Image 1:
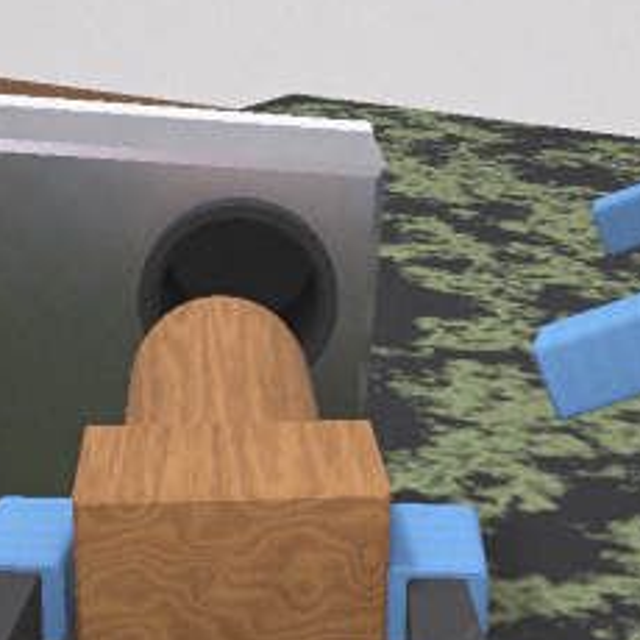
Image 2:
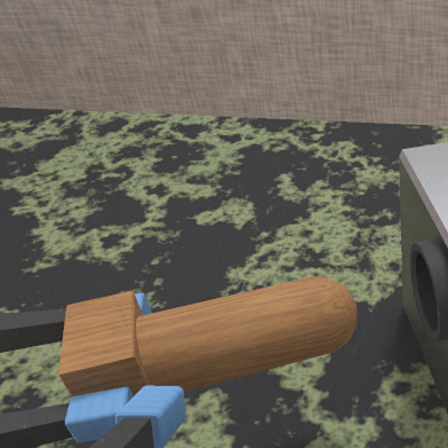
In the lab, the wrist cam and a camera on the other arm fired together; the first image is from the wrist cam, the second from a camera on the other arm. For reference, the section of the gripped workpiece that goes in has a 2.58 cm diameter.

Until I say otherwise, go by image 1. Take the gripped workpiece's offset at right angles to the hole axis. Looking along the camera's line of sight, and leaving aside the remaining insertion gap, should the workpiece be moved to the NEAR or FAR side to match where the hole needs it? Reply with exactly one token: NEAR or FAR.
NEAR

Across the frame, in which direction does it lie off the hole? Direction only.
left

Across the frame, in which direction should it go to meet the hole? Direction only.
right

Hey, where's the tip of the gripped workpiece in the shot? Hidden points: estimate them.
[219, 356]

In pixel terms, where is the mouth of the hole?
[238, 302]

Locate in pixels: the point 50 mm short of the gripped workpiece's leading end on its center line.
[226, 491]

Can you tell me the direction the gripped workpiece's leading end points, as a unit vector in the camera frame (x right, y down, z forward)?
[-0.13, -0.29, 0.95]

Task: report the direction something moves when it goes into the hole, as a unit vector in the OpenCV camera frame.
[-0.08, -0.28, 0.95]

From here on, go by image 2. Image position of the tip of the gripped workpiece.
[355, 306]

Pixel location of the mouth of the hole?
[423, 293]

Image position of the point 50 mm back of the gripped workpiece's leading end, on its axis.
[200, 344]

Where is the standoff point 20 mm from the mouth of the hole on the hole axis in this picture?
[365, 305]

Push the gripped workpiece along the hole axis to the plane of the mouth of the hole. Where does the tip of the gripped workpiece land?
[421, 292]

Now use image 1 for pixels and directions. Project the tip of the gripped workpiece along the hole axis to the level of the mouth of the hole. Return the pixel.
[223, 313]

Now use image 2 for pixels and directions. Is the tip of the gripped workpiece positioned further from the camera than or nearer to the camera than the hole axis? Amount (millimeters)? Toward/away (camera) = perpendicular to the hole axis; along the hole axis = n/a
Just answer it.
further, 3.2 mm
